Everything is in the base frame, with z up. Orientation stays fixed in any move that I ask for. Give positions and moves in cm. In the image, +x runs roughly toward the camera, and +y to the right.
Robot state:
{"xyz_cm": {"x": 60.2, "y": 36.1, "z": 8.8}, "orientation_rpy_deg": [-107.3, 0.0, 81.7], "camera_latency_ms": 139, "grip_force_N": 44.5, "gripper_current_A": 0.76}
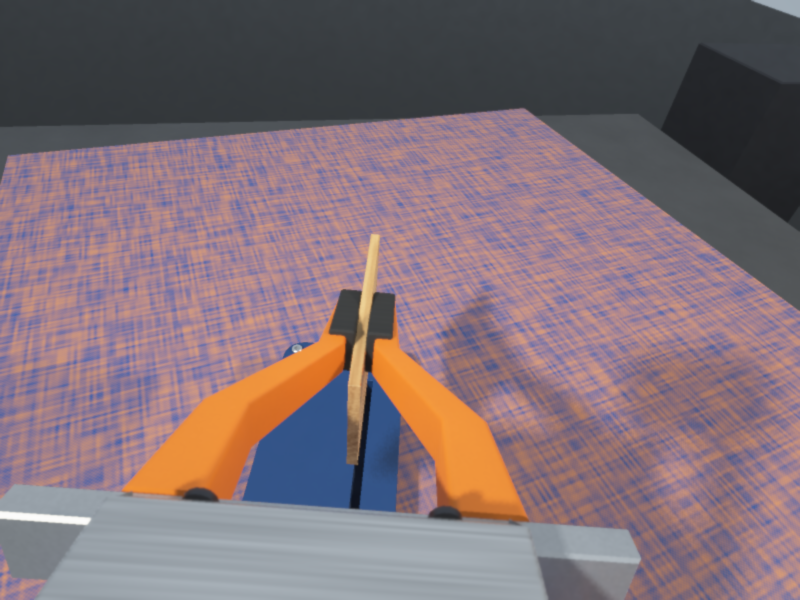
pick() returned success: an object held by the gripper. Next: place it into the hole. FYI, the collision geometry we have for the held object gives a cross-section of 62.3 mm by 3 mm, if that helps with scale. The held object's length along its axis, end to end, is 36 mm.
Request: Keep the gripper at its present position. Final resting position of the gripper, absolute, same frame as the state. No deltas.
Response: {"x": 60.2, "y": 36.1, "z": 8.8}

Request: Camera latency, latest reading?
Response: 139 ms

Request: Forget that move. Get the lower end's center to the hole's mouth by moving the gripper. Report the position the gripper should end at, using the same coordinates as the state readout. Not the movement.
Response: {"x": 59.9, "y": 36.2, "z": 4.4}
